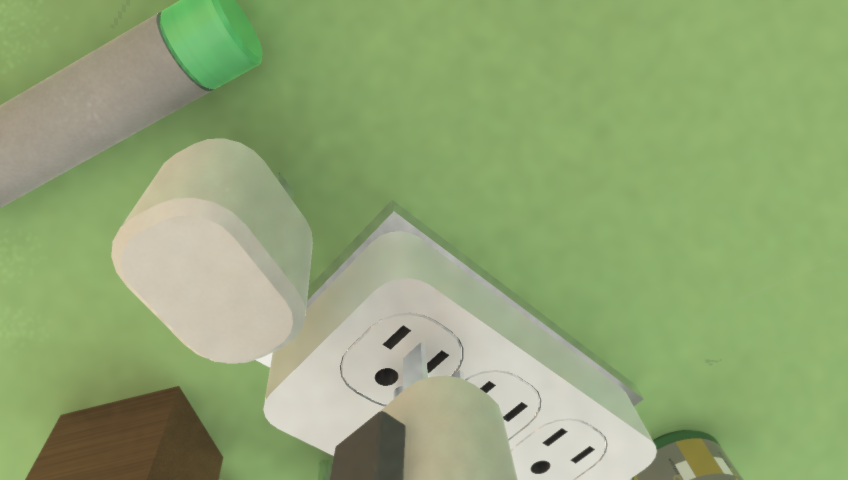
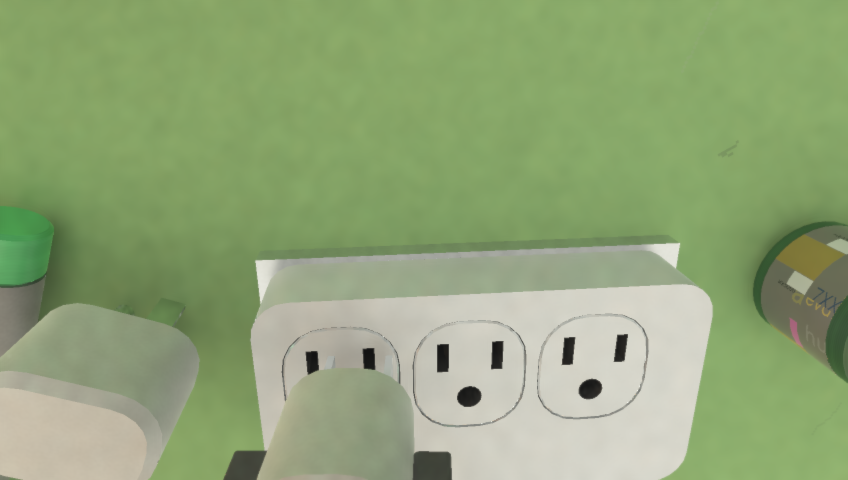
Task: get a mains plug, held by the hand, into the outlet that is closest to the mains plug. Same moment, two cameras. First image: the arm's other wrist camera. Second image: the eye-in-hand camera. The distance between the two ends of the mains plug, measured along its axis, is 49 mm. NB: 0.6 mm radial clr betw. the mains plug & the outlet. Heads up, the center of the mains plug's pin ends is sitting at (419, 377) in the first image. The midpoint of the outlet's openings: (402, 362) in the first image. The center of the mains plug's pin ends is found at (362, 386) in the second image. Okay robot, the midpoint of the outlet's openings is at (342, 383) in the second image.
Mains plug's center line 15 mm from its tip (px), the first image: (421, 422)
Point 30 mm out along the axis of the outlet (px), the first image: (414, 465)
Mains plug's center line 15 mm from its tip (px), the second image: (354, 430)
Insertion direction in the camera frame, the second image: [-0.09, -0.35, 0.93]
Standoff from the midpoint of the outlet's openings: 3 mm
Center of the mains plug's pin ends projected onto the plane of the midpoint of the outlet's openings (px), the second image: (362, 379)
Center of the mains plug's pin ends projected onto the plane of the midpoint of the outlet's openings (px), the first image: (417, 369)
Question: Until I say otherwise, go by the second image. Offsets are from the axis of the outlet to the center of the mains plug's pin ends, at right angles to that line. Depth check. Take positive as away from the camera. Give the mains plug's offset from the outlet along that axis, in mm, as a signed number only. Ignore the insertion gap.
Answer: -1
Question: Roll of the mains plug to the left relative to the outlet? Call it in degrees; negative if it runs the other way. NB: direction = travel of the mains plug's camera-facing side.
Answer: 0
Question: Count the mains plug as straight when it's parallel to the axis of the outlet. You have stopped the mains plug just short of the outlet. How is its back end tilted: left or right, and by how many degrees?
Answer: Left, 5°
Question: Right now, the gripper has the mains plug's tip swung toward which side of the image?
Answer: Right
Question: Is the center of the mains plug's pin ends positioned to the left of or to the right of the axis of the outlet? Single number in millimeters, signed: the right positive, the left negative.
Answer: 4
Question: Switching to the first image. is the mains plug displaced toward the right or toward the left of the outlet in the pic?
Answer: toward the right
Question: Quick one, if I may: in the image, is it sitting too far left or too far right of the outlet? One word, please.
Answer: right
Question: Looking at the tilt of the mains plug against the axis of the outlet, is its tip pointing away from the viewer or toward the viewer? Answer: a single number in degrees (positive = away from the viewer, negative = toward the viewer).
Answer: 4
